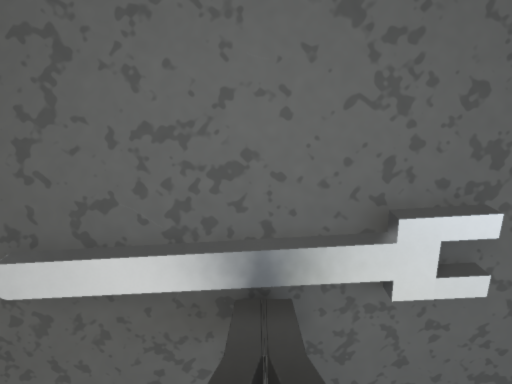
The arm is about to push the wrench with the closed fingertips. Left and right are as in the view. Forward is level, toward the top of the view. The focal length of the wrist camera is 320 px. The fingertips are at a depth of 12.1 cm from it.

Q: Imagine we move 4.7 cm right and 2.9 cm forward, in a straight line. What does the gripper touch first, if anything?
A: The wrench
